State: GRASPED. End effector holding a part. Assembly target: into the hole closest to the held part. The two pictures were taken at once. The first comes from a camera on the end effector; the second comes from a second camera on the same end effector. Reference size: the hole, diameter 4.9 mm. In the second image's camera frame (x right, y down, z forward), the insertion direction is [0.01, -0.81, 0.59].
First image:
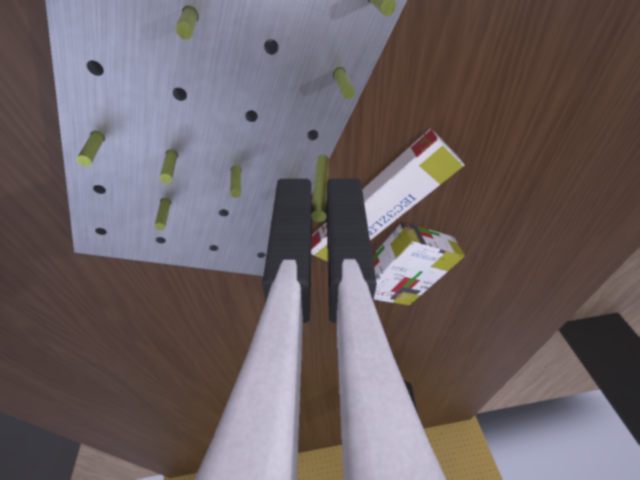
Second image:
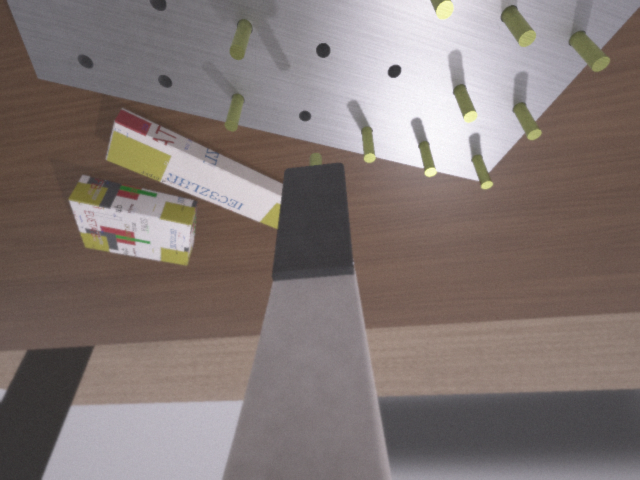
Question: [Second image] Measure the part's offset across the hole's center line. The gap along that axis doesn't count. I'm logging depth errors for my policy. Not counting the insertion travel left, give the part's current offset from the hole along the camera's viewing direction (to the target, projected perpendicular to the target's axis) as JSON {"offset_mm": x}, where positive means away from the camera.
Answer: {"offset_mm": -0.9}
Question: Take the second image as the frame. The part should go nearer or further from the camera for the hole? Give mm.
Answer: Further, 0.9 mm.
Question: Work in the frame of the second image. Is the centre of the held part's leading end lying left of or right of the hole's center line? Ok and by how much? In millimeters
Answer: 4.6 mm right
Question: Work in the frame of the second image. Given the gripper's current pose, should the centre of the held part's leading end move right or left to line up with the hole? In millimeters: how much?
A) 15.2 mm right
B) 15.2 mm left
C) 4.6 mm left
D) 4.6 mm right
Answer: C
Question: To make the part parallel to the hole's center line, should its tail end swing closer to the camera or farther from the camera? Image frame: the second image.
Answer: farther
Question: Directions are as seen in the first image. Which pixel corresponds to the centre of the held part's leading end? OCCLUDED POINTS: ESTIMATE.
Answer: [322, 159]
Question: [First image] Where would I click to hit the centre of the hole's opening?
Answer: [312, 135]
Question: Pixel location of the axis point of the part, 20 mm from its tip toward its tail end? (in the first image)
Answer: [320, 194]
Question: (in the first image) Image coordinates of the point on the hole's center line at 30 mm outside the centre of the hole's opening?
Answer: [324, 178]
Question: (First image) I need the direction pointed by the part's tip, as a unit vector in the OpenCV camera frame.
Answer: [0.04, -0.71, 0.70]
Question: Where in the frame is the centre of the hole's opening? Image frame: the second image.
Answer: [305, 116]
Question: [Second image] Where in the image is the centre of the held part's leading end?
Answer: [315, 158]
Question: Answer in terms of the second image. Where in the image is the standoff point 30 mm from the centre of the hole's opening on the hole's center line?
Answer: [301, 169]
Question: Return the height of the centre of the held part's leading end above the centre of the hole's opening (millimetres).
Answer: 25.4
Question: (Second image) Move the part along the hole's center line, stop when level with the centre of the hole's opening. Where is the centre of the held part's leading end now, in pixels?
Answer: [317, 114]
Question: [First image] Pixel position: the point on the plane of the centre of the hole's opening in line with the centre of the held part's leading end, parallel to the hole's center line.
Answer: [312, 124]
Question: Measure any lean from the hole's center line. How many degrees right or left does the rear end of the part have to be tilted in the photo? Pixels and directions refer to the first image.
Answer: 10.8° right.
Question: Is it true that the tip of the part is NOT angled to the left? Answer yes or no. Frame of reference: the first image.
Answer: yes
